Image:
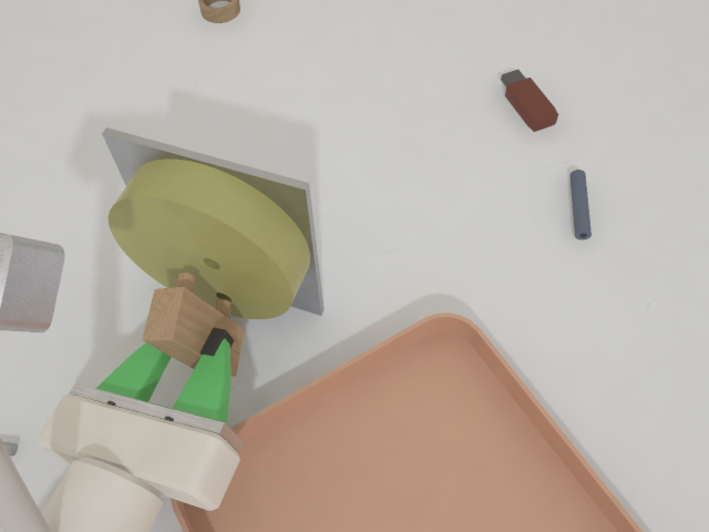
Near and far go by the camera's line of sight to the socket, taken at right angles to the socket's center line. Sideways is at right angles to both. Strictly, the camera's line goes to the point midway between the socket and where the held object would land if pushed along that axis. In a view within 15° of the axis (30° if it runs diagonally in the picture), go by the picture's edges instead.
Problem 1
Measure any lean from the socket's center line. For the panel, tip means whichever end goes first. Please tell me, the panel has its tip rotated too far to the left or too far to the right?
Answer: Too far to the left.
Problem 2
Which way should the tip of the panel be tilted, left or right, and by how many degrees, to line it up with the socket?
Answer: Right, 15 degrees
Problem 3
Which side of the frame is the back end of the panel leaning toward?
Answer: Right
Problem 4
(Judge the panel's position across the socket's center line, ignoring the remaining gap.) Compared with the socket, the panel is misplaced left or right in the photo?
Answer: Left
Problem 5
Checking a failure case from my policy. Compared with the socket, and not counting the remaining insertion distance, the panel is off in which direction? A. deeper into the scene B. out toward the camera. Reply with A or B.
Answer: A
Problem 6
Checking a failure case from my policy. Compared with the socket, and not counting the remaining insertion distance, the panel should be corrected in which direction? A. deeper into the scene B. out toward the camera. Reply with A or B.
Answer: B
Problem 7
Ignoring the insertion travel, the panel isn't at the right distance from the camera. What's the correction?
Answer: Bring it closer to the camera.
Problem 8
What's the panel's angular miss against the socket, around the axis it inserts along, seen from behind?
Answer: 20 degrees counterclockwise
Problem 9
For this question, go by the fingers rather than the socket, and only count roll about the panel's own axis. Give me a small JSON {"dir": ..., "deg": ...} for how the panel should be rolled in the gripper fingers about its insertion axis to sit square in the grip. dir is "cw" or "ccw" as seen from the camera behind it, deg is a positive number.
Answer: {"dir": "cw", "deg": 3}
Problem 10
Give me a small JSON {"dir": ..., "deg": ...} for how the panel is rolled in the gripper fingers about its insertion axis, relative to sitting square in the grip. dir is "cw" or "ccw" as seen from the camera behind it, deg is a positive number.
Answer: {"dir": "ccw", "deg": 3}
